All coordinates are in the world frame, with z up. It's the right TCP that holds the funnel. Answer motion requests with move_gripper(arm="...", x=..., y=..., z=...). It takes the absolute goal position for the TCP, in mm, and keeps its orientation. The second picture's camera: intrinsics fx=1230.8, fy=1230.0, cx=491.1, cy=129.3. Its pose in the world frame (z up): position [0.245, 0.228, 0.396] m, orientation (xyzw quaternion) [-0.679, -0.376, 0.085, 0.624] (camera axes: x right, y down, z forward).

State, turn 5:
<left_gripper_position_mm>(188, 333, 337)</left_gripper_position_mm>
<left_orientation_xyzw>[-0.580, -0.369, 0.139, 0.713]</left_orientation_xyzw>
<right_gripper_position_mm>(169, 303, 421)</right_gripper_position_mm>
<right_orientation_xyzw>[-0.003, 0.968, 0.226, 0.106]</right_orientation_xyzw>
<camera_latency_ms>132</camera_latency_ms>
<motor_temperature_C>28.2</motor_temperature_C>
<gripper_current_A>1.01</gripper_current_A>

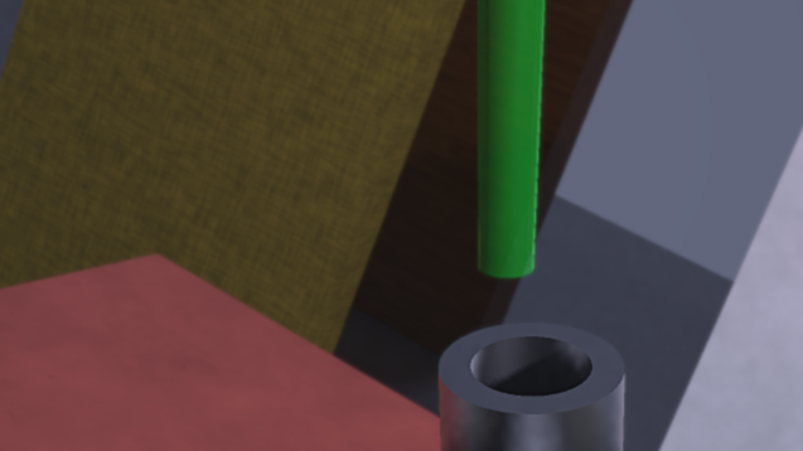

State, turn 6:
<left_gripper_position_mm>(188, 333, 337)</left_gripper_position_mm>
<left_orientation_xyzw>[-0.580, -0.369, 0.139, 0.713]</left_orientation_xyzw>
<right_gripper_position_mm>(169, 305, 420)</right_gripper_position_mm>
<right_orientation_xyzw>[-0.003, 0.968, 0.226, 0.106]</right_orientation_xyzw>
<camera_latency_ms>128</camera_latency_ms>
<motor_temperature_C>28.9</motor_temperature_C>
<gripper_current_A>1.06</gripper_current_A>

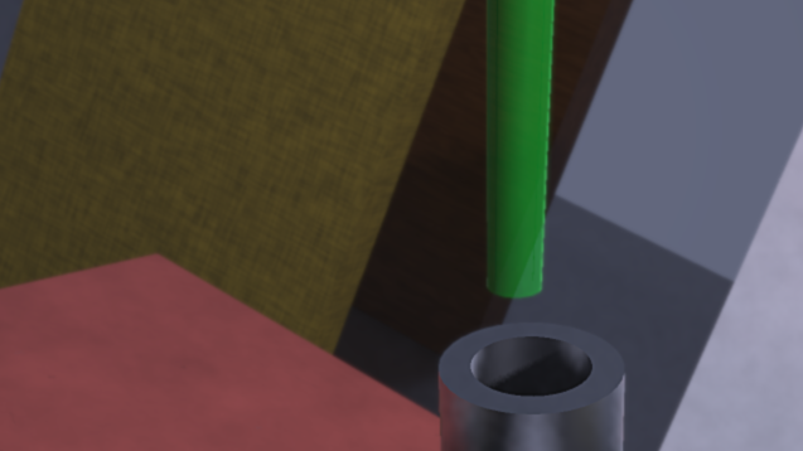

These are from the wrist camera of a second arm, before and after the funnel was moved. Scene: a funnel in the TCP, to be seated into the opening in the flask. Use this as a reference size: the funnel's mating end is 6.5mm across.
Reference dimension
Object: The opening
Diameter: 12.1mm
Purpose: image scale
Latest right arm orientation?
[-0.003, 0.968, 0.226, 0.106]
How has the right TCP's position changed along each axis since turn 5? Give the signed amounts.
(0, 2, -1)
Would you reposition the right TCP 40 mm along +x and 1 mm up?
move_gripper(arm="right", x=209, y=305, z=421)
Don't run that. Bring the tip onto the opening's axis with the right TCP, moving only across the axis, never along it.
move_gripper(arm="right", x=169, y=307, z=421)
